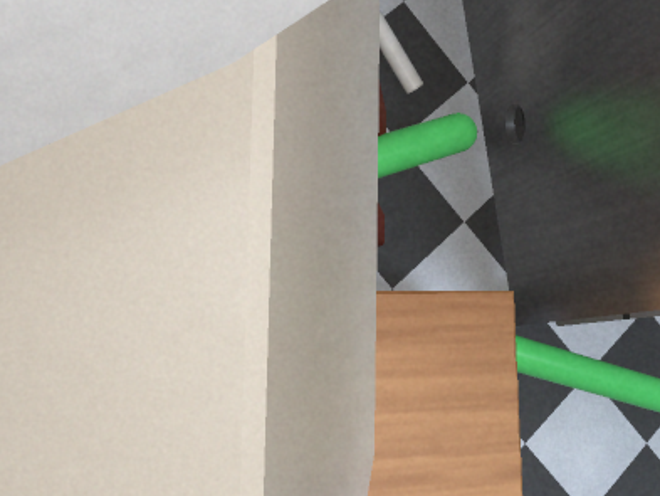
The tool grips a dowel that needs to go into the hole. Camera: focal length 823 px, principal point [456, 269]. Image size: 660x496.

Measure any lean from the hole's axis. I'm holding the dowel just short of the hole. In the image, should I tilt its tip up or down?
Down
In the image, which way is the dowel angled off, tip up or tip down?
Tip up
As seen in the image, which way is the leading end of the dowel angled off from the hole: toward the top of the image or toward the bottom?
top
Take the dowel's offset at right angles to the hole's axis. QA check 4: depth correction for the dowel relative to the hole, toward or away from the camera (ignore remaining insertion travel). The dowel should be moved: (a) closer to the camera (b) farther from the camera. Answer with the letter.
a
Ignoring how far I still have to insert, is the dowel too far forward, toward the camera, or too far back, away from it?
It's too far back.
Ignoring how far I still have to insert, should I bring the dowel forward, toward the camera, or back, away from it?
I should bring it forward.
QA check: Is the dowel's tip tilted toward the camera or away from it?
The tip is tilted 3° away from the camera.
